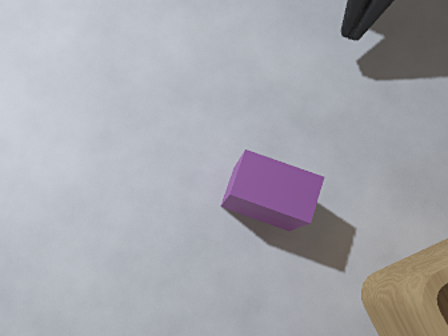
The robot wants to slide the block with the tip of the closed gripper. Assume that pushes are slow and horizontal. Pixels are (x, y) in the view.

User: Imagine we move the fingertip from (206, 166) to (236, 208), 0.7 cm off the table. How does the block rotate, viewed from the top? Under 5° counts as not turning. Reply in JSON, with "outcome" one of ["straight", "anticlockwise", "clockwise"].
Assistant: {"outcome": "anticlockwise"}
